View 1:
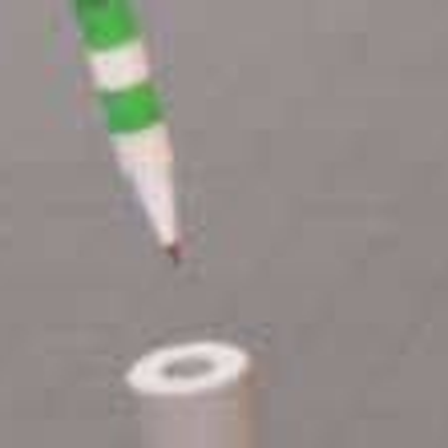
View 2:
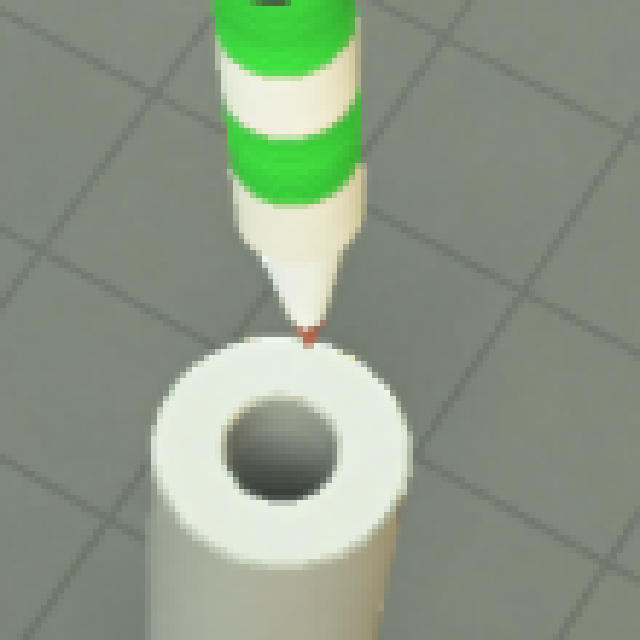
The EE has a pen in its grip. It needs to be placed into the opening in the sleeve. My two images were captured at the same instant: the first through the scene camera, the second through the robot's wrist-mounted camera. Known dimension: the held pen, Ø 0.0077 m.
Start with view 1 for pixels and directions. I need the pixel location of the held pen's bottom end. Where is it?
[176, 265]
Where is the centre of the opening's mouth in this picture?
[187, 367]
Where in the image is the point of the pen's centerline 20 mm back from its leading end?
[140, 138]
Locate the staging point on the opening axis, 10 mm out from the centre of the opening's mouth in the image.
[176, 305]
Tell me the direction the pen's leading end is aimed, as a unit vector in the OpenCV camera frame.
[0.18, 0.81, 0.56]
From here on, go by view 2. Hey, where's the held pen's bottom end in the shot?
[309, 343]
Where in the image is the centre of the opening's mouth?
[281, 449]
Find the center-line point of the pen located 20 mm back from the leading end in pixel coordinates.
[296, 172]
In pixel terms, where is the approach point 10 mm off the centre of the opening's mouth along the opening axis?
[289, 379]
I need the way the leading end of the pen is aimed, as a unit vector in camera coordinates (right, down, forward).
[0.10, 0.32, 0.94]
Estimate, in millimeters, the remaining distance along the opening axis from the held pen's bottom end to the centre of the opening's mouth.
17 mm
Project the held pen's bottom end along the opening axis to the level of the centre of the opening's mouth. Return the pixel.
[295, 462]
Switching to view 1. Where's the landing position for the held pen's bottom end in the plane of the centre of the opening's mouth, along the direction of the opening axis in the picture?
[195, 368]
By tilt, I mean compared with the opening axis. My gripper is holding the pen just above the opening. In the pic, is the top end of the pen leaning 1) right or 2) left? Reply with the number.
2
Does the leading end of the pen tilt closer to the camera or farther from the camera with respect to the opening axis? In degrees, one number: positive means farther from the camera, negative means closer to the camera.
1
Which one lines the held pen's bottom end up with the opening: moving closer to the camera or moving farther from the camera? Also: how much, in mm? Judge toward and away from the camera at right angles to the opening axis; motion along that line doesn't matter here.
1 mm farther
